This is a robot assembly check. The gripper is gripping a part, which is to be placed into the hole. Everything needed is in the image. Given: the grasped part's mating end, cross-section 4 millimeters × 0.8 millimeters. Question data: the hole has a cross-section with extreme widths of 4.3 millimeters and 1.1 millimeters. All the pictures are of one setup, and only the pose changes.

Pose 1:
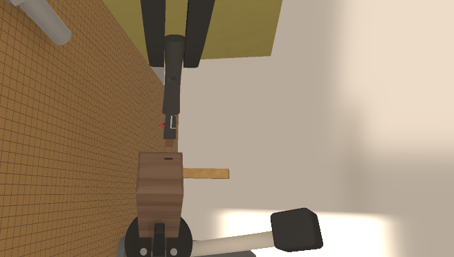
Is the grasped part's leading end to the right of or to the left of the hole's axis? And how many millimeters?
0.0 mm
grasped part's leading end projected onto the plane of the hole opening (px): (168, 158)

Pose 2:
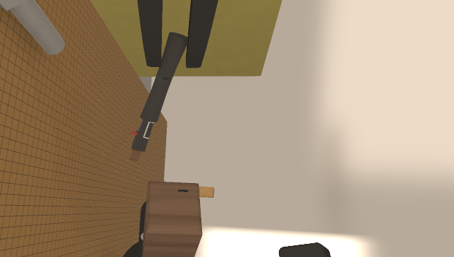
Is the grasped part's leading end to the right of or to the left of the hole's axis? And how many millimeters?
left, 24.1 mm
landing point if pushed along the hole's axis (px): (133, 161)

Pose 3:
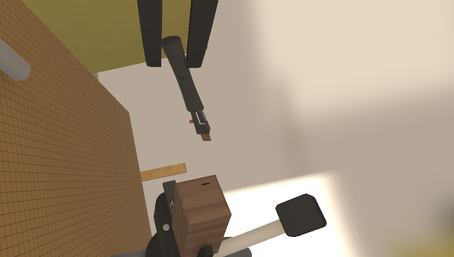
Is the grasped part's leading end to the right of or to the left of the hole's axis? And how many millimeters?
left, 3.7 mm
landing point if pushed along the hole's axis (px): (201, 171)

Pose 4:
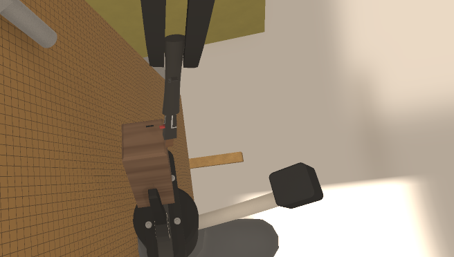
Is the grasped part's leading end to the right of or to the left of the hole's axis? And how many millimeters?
right, 8.0 mm
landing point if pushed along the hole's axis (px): (170, 153)

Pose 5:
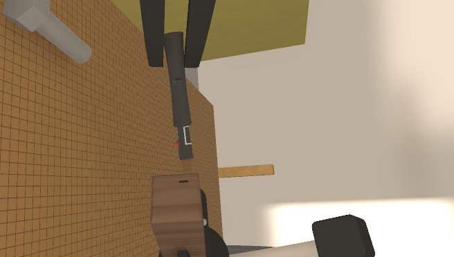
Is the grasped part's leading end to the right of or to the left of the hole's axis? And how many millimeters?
right, 2.7 mm
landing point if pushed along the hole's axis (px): (189, 181)

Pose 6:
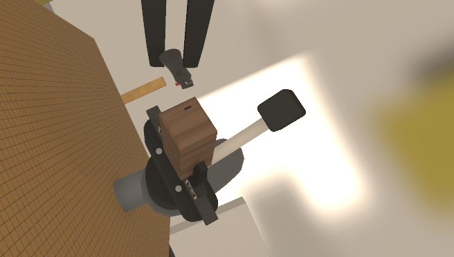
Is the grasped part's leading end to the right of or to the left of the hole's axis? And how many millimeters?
right, 0.4 mm
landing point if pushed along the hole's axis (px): (188, 99)

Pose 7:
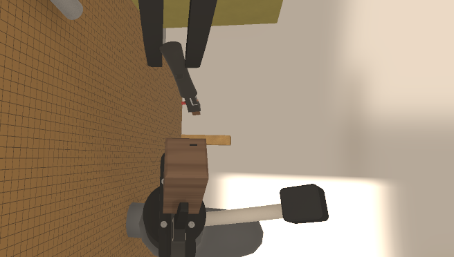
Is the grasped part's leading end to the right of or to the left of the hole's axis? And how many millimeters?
left, 1.1 mm
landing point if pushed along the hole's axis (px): (193, 136)

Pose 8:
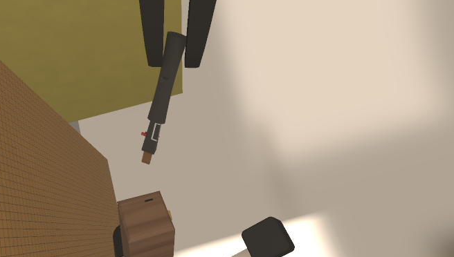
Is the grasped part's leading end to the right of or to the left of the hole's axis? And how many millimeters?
left, 1.2 mm
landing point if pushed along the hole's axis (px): (146, 199)
